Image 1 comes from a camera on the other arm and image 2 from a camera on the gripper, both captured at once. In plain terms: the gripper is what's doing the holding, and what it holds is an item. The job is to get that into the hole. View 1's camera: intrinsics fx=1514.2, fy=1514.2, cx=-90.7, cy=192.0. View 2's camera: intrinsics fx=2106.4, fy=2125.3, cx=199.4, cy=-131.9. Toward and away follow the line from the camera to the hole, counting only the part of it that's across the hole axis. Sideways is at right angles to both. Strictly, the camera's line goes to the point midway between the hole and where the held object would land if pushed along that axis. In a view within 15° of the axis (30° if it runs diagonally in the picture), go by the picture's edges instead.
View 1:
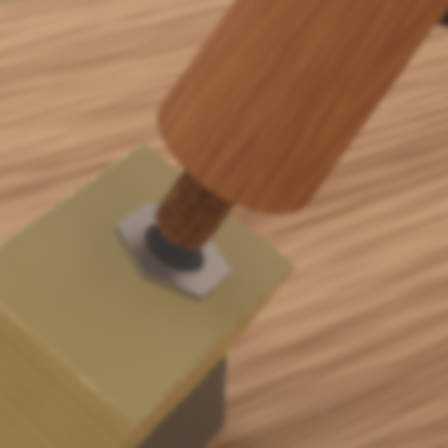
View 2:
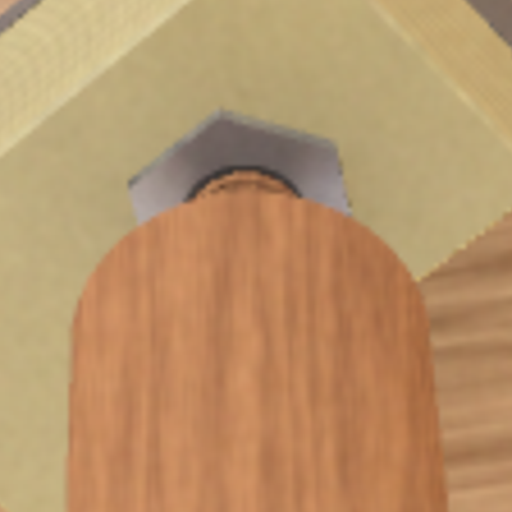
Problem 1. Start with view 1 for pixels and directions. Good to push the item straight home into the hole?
No. Move the item 1.1 mm right and 1.4 mm to the near side. Then guide it straight in.
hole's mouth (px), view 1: (174, 247)
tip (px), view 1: (180, 228)
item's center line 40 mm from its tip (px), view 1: (313, 41)
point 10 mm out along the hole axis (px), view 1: (205, 205)
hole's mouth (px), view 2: (244, 221)
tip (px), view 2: (245, 221)
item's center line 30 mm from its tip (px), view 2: (254, 453)
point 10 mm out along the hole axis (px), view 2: (246, 289)
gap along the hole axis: 2.8 mm
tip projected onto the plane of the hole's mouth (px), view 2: (245, 203)
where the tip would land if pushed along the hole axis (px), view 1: (171, 239)
